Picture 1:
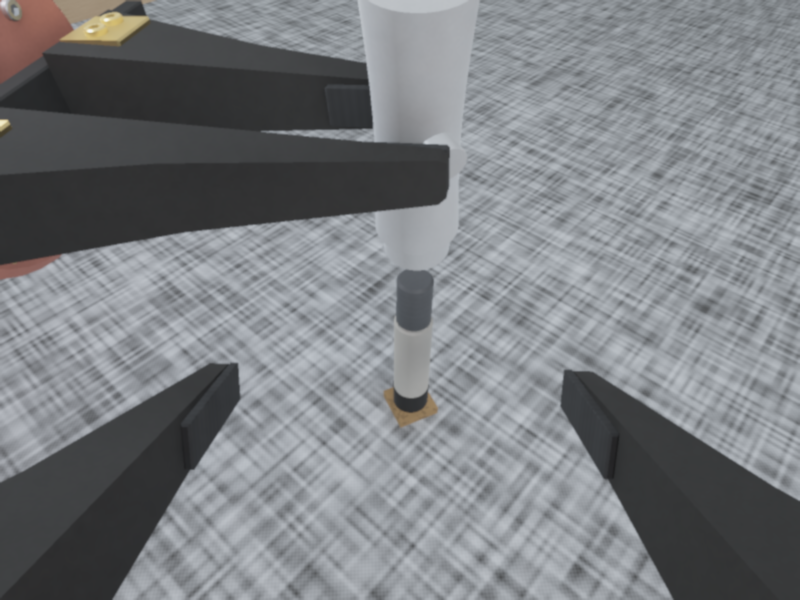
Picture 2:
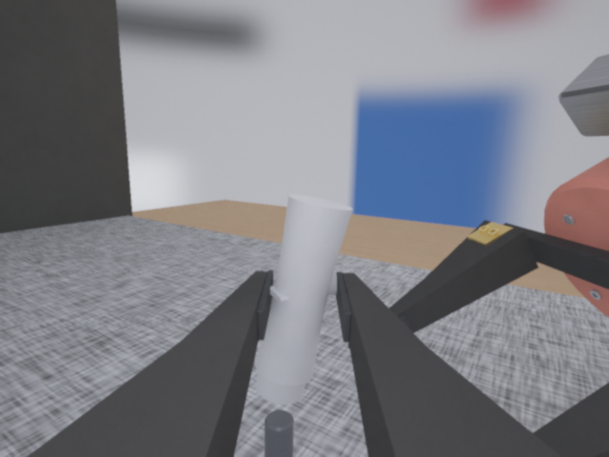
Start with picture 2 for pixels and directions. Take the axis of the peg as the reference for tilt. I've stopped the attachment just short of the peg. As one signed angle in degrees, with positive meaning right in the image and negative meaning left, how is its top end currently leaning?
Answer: 11°
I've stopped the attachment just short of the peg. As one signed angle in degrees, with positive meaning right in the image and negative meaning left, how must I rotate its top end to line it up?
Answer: -11°
